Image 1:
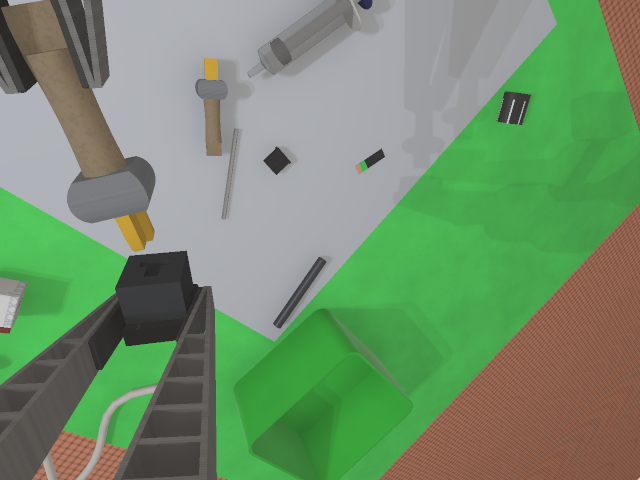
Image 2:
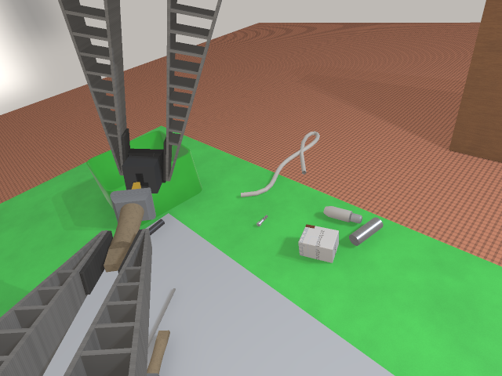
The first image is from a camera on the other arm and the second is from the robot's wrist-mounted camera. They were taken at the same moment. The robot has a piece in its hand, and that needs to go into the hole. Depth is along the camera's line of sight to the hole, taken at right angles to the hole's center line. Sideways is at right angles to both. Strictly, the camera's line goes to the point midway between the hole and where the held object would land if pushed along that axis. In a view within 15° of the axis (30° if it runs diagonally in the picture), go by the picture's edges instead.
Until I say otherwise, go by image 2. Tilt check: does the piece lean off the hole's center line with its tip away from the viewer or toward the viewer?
Away
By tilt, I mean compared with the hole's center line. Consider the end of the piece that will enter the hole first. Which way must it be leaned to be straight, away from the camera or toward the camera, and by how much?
Toward the camera, 6°
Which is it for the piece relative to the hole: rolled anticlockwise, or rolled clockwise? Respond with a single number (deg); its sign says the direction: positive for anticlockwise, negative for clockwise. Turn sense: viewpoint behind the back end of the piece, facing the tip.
3
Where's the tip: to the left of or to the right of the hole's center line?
Right
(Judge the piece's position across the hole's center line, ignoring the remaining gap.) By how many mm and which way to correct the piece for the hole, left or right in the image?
1 mm left
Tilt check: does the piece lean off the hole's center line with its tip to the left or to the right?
Left
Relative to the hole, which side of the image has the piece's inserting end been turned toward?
Left
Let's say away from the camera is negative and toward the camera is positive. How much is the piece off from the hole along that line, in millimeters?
+1 mm
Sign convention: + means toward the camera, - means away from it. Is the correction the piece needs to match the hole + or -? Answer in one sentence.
The correction is -.
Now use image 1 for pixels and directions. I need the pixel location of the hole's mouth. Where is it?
(153, 268)
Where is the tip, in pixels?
(141, 245)
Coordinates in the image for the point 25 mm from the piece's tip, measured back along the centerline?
(108, 174)
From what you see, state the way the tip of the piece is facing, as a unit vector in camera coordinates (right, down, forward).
[0.15, 0.83, 0.54]
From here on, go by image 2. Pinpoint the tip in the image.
(138, 187)
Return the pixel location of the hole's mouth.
(140, 180)
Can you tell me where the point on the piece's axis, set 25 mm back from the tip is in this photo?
(132, 210)
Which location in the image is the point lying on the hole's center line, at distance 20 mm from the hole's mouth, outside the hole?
(130, 197)
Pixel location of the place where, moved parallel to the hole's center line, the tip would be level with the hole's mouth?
(142, 179)
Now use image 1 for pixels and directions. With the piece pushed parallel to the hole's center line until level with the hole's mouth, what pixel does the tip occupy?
(147, 269)
